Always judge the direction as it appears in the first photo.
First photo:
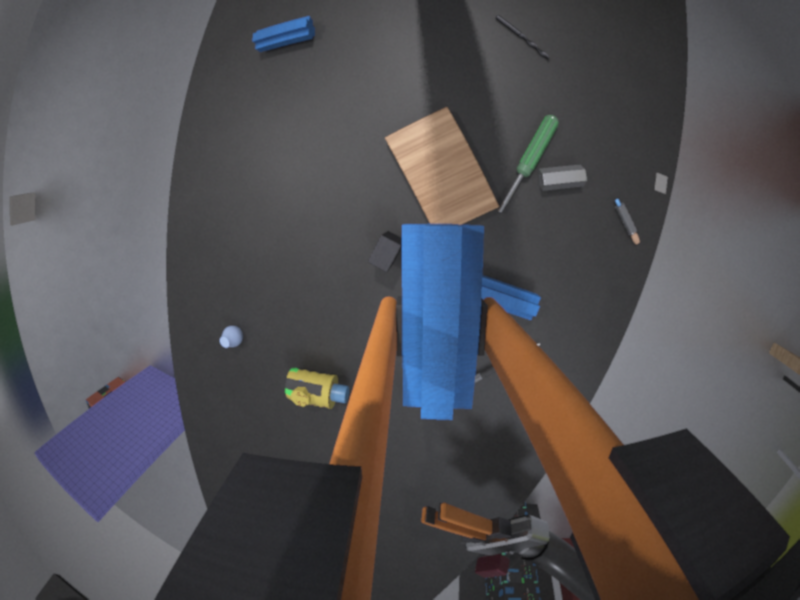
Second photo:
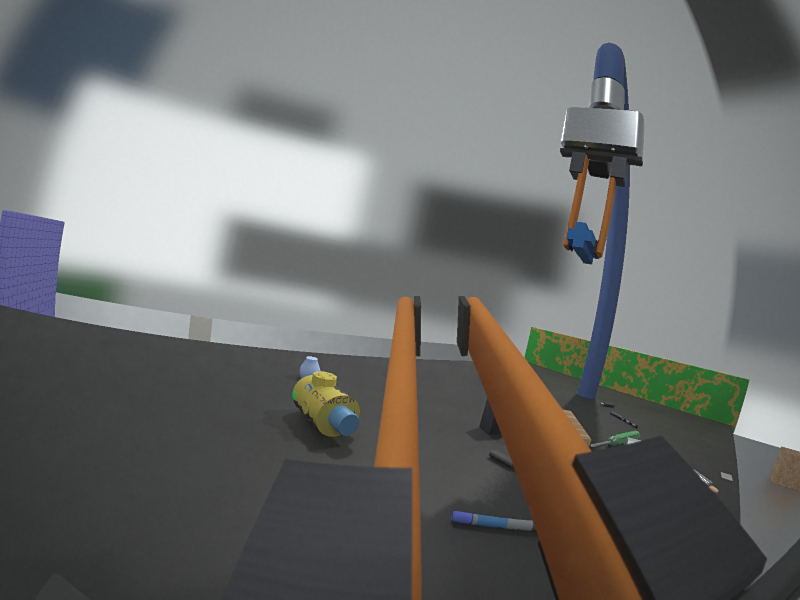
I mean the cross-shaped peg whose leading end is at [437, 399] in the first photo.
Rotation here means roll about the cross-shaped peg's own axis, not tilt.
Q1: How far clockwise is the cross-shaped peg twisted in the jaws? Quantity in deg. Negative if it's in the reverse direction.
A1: 6
